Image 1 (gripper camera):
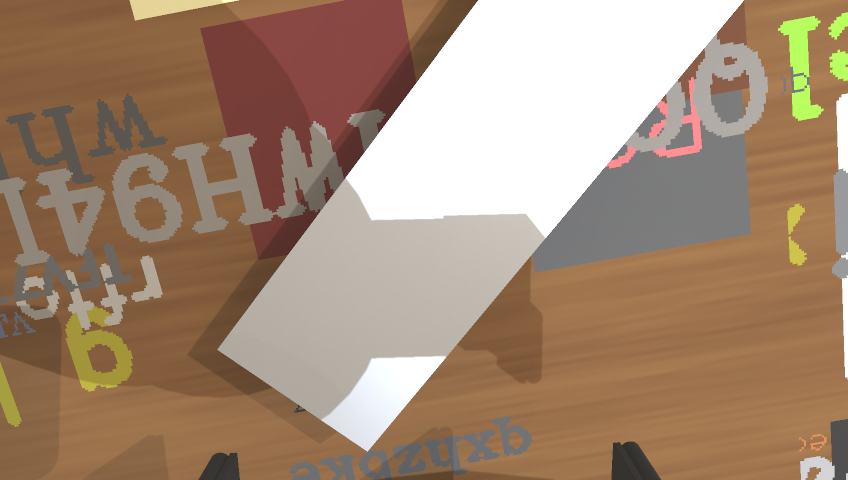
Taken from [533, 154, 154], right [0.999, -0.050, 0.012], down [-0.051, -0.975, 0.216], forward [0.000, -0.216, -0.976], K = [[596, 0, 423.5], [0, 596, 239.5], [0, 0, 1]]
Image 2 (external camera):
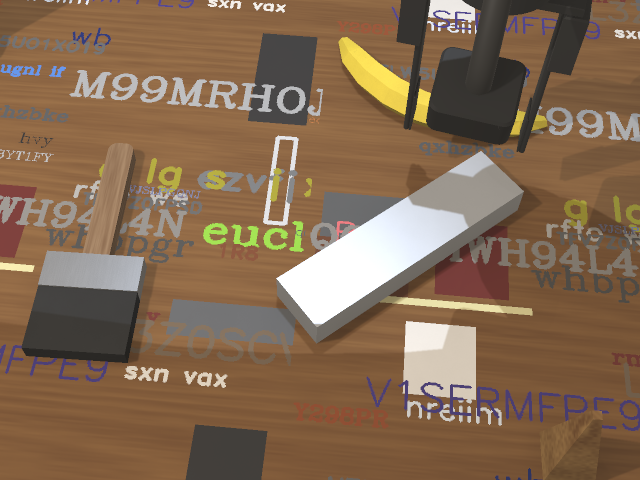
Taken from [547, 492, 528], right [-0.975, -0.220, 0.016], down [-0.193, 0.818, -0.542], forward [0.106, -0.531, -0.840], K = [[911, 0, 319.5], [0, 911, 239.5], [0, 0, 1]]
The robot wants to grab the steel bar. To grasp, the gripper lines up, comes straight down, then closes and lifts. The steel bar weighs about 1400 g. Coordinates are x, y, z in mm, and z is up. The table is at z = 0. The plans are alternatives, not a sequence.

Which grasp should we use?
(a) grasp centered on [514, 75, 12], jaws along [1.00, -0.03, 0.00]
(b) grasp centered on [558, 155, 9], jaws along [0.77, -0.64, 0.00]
(b)
